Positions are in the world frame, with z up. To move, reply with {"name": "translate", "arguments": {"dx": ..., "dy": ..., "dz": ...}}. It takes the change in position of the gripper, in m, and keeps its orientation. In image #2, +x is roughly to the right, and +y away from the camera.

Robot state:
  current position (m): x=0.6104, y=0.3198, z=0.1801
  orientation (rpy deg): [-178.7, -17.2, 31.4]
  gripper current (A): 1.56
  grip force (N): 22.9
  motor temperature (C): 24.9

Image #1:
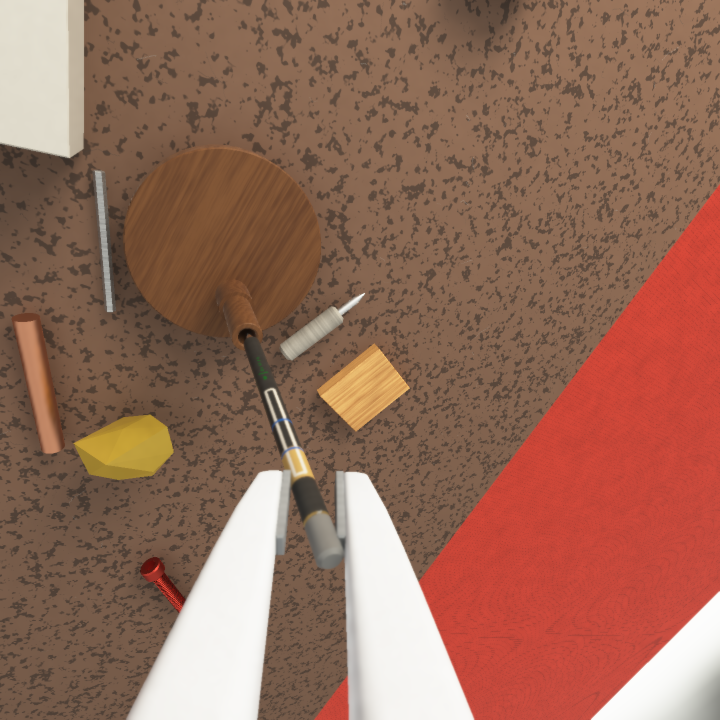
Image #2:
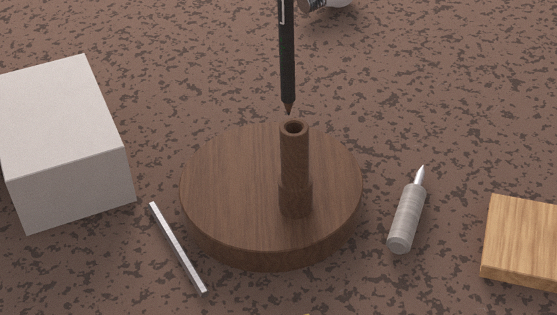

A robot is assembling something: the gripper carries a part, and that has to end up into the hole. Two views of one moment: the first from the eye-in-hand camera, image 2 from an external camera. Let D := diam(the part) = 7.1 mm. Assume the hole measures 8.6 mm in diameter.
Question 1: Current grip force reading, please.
22.9 N
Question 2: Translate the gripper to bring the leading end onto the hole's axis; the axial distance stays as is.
{"name": "translate", "arguments": {"dx": 0.0023, "dy": -0.0032, "dz": 0.0000}}
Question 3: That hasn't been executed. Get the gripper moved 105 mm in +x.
{"name": "translate", "arguments": {"dx": 0.1050, "dy": 0.0000, "dz": 0.0000}}
